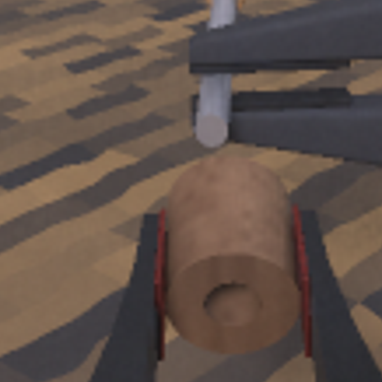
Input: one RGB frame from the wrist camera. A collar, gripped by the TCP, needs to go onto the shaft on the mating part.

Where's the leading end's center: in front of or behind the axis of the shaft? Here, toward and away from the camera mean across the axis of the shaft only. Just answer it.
In front
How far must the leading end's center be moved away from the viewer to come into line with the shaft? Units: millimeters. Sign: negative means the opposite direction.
6
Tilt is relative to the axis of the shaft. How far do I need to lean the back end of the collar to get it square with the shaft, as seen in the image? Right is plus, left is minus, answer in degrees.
-6°
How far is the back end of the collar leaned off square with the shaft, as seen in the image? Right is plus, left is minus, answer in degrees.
6°
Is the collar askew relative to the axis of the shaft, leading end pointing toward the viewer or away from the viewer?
Toward
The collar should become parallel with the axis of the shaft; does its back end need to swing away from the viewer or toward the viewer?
Toward
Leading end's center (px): (228, 202)
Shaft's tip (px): (211, 130)
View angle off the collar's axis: 48°
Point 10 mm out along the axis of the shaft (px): (208, 163)
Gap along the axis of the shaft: 29 mm
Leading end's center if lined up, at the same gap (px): (200, 237)
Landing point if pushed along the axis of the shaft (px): (234, 101)
